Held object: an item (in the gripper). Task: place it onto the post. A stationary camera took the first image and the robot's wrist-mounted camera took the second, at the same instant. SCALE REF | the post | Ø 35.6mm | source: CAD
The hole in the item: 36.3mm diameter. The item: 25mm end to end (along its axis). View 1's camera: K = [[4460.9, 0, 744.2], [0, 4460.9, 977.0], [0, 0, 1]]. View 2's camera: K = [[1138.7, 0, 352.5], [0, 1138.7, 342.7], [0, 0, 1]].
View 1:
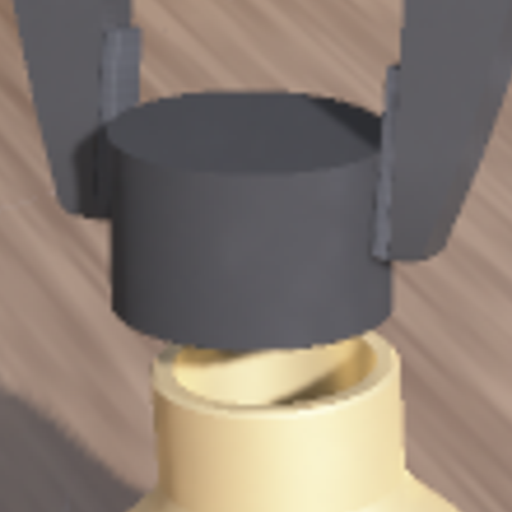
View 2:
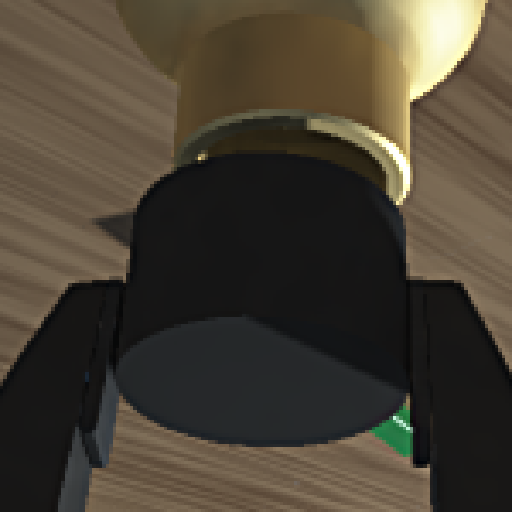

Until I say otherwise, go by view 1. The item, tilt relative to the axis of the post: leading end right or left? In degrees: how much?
3.0° left
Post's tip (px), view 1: (274, 362)
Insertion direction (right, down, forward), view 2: [0.02, -0.92, 0.40]
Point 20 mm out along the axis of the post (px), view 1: (266, 231)

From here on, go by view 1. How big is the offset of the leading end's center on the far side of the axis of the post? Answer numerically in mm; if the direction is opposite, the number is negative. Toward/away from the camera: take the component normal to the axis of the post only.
1
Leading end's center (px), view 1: (252, 305)
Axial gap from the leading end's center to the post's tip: 9 mm
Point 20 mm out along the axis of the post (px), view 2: (284, 303)

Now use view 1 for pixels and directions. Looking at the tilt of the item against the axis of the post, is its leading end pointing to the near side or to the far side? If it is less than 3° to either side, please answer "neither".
Near side
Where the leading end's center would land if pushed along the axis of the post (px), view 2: (273, 184)
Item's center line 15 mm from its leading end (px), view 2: (266, 323)
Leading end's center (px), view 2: (270, 234)
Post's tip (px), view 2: (290, 183)
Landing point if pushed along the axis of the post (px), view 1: (256, 361)

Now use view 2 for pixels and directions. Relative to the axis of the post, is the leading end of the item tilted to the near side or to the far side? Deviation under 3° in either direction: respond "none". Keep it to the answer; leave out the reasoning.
Far side

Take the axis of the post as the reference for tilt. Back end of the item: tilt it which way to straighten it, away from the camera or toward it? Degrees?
Away from the camera, 5.0°
